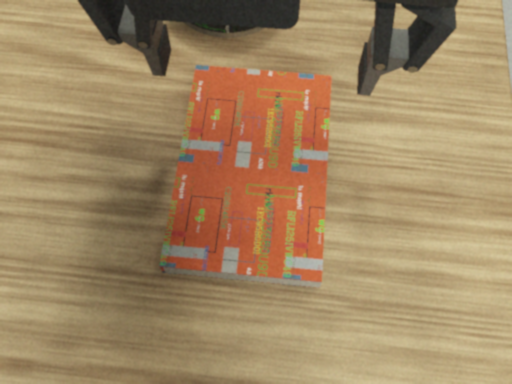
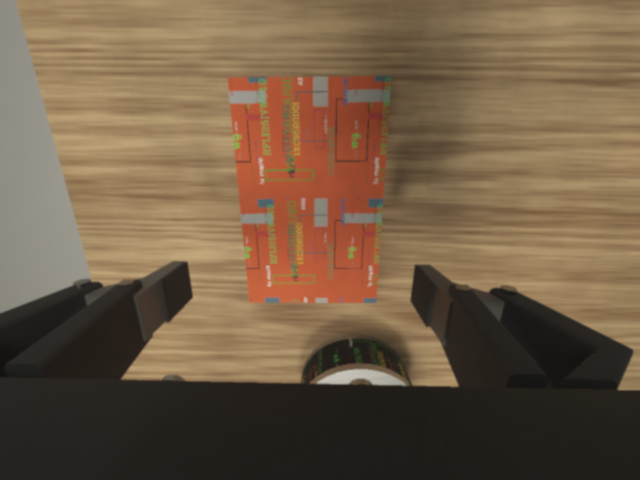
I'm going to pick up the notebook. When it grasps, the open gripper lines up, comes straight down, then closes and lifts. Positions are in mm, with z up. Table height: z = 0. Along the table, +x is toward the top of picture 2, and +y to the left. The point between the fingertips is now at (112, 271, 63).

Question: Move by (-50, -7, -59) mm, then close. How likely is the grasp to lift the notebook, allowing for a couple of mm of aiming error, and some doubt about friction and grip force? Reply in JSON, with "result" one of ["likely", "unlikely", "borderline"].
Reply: {"result": "unlikely"}
